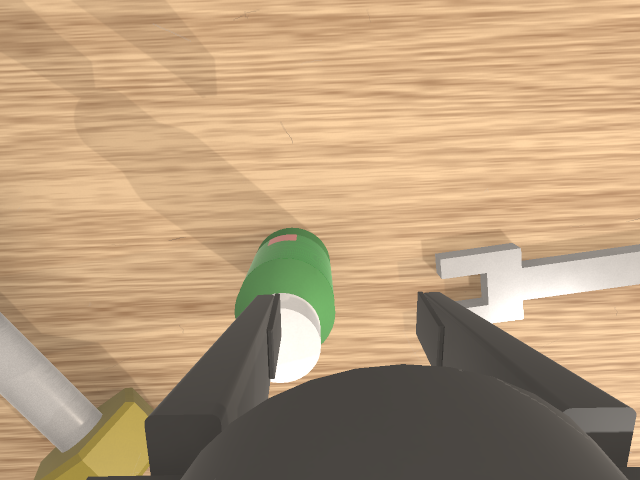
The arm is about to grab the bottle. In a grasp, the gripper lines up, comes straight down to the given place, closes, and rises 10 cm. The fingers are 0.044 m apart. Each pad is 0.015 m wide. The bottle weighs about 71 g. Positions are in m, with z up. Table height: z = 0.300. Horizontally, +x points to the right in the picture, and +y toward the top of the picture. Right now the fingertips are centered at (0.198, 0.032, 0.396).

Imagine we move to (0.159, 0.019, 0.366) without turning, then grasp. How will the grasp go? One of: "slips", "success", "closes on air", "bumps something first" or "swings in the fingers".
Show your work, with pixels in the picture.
Open fingertips: (186, 313) and (297, 312)
Their height above the table: 0.066 m
Way in: a finger hits the bottle at (298, 323).
Answer: bumps something first

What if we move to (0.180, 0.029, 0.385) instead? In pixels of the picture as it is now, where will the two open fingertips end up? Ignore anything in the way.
(231, 309) and (357, 307)

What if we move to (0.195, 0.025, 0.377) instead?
(276, 311) and (395, 309)

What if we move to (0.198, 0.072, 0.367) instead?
(284, 179) and (405, 178)
